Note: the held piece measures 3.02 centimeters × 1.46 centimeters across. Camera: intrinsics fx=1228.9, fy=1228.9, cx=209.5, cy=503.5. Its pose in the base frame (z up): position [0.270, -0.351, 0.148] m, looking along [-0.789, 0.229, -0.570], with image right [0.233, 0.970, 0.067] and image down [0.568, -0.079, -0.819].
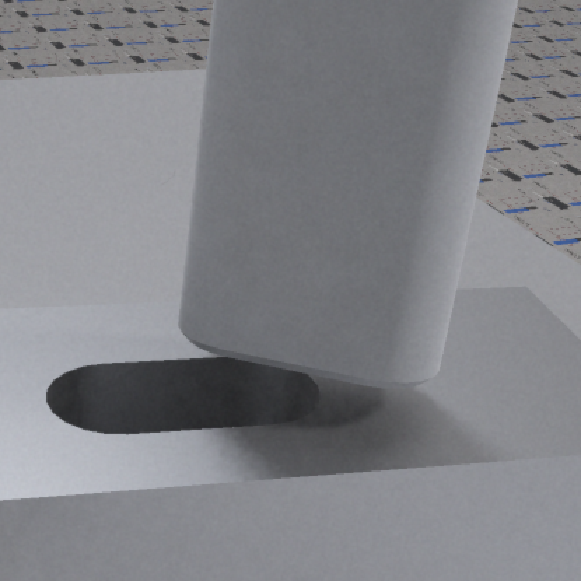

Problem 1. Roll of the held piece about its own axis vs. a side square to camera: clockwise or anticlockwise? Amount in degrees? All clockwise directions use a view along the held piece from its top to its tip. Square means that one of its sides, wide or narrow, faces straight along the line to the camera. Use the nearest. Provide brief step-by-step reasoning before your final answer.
Across its tip, its midline runs from (191, 331) to (424, 378)
Square to the camera, that would run from (187, 336) to (425, 372)
So it's rolled about 9° clockwise
=> 9° clockwise
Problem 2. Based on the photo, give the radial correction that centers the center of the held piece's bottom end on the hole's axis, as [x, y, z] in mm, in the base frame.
[0.7, -14.0, 0.0]
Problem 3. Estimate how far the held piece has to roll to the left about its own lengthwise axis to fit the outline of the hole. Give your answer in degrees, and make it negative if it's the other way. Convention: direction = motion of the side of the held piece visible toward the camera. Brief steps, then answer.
Across its tip, its midline runs from (191, 331) to (424, 378)
Matched to the hole, that would run from (189, 351) to (415, 357)
So it's rolled about 30° to the left
=> -30
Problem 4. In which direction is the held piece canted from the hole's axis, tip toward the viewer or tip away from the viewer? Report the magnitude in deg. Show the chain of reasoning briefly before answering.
If it were straight, the held piece would be seen about 63° from end-on
It's seen about 71° from end-on
Its top leans 71 - 63 = 8° away from the viewer, so its tip points toward the viewer
=> 8° toward
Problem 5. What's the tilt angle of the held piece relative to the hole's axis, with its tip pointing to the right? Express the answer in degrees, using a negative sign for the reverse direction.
-2
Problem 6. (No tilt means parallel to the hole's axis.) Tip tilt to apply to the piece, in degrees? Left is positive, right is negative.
-2°
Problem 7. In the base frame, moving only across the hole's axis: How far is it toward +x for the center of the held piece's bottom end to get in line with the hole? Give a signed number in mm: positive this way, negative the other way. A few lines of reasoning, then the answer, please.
Move to the right ≈ -13.2 mm, along [0.30, 0.95, 0.00]
Move away from the viewer ≈ -4.9 mm, along [-0.95, 0.30, 0.00]
x: -13.2 × 0.3 + -4.9 × -0.95 = 0.7 mm
=> +0.7
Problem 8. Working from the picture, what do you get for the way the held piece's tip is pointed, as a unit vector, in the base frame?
[0.13, -0.08, -0.99]
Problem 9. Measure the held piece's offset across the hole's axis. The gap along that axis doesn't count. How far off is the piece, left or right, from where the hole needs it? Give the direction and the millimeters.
13.2 mm right
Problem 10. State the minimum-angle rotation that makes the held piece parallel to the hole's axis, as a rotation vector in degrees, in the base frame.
[5, 7, 0]
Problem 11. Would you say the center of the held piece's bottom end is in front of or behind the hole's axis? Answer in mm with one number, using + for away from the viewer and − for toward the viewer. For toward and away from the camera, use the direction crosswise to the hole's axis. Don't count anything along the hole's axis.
+4.9
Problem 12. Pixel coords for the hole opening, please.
(185, 393)
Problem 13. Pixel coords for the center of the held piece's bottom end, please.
(305, 354)
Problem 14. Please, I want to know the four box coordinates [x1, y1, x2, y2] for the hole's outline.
[46, 356, 319, 434]
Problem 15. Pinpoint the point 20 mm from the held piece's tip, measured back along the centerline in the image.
(333, 178)
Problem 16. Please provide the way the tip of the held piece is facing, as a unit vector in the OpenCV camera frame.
[-0.12, 0.89, 0.44]
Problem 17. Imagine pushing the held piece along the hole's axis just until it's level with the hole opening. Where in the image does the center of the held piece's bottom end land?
(302, 383)
